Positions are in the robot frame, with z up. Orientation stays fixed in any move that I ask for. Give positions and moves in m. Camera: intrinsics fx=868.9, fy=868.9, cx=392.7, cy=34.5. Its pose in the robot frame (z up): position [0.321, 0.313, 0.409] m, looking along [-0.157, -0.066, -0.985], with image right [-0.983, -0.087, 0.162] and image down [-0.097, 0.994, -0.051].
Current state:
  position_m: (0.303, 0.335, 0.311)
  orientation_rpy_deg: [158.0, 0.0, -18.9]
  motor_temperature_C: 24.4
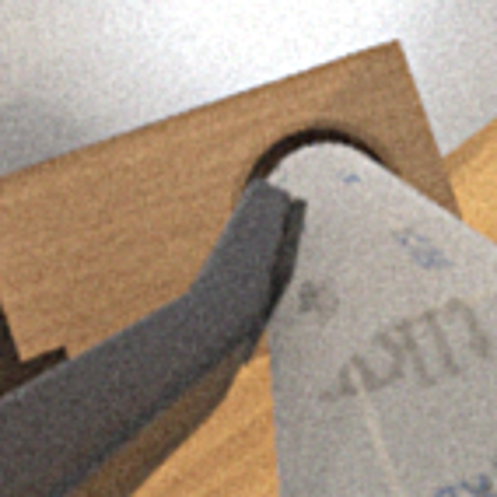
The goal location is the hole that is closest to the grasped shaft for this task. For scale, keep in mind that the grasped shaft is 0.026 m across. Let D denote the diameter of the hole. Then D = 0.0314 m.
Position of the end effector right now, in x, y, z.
(0.303, 0.335, 0.311)

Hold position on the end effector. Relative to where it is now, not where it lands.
(0.000, 0.000, 0.000)

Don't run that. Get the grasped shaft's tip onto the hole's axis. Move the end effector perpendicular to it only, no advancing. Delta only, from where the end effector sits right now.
(0.001, 0.000, 0.000)

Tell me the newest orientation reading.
[158.0, 0.0, -18.9]
